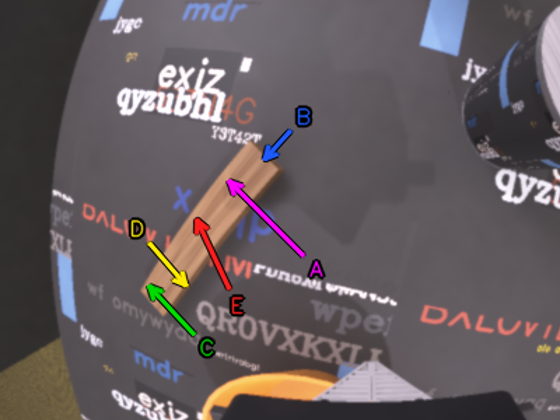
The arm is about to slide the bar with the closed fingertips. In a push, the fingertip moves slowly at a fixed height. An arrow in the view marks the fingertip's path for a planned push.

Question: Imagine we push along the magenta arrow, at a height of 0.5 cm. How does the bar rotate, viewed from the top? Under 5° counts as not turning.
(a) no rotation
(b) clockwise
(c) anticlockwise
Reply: c
